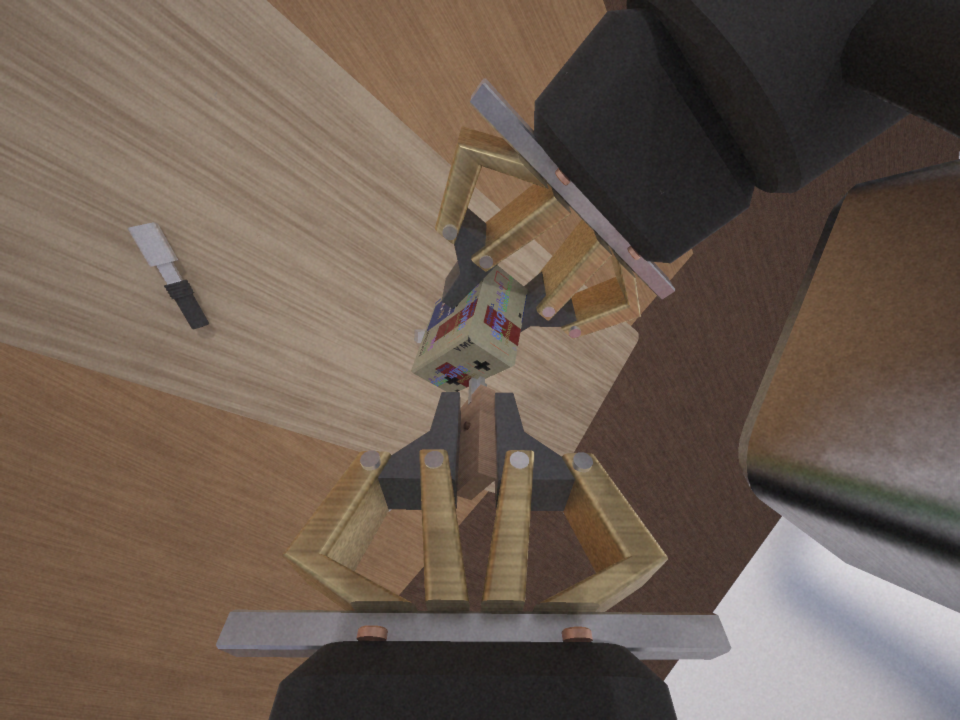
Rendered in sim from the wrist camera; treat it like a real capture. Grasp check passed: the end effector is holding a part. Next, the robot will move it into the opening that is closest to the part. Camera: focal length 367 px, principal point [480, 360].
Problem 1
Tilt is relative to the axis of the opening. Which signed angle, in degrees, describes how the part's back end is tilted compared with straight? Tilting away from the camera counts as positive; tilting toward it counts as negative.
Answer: -16°
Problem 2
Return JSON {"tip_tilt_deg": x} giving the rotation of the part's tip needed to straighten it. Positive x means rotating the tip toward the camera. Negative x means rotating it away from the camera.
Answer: {"tip_tilt_deg": 16}
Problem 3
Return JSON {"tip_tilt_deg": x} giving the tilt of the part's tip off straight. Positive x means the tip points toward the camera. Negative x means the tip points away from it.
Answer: {"tip_tilt_deg": -16}
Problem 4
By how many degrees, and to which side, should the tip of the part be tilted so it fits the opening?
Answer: 8° to the right
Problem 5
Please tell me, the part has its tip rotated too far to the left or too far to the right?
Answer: Too far to the left.
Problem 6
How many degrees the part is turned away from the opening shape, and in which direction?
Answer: 11° counterclockwise
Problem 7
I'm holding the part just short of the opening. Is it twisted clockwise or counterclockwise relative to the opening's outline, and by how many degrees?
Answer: Counterclockwise, 11 degrees.
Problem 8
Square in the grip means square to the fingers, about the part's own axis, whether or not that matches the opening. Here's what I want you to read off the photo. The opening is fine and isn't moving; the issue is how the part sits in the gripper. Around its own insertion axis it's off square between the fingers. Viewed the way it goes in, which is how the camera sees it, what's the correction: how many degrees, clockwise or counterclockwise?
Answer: 30 degrees counterclockwise
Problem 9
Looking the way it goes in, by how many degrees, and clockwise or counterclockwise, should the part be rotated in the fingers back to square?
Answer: It should be rotated 30° counterclockwise back to square.
